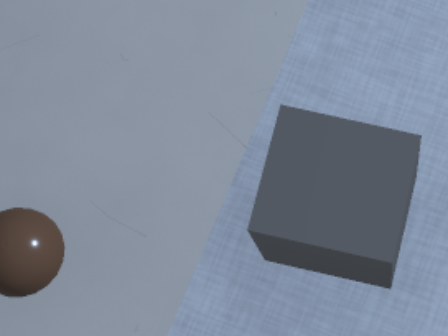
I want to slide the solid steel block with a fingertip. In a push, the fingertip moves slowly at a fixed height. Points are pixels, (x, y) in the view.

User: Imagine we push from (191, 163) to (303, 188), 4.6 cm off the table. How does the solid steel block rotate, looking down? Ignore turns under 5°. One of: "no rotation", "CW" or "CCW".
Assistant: no rotation
